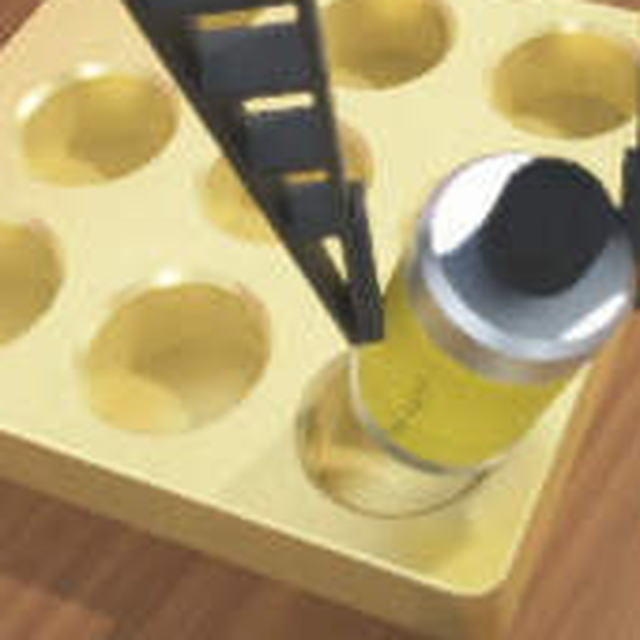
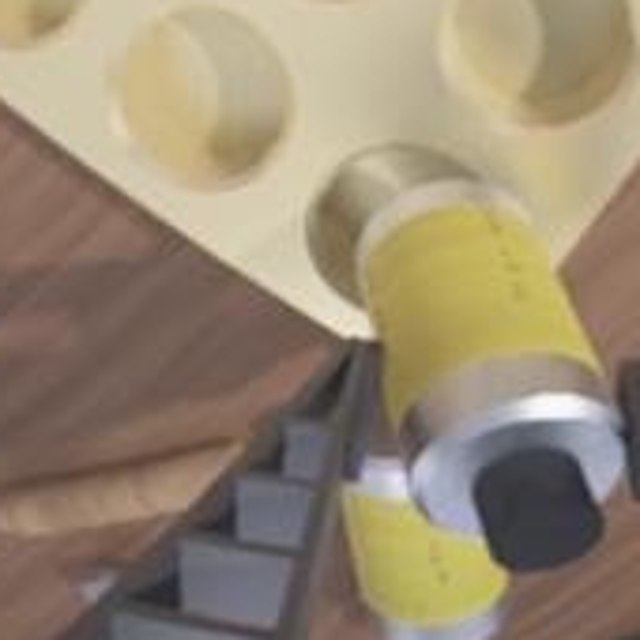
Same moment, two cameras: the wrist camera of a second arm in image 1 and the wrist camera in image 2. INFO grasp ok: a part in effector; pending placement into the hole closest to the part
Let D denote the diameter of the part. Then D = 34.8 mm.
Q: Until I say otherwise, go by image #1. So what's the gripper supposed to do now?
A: Tilt the part's tail end 15° left and 14° away from the camera, pivoting on its leading end. Shift the part 8.5 mm left and 1.6 mm toward the camera. Then slide it straight in.
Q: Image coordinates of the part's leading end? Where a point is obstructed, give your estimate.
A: [439, 389]
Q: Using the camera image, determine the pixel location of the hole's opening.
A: [398, 422]
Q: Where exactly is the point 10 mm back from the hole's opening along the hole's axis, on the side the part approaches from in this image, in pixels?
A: [393, 393]
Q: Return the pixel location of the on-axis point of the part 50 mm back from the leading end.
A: [513, 276]
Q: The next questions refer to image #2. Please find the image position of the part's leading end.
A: [444, 246]
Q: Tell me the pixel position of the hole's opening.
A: [403, 236]
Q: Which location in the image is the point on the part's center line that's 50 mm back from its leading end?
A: [507, 431]
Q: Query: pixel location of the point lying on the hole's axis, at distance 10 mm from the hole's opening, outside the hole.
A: [398, 256]
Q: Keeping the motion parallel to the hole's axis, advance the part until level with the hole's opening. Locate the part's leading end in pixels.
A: [445, 232]
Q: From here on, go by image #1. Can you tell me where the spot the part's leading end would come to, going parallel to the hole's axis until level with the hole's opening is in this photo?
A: [441, 408]
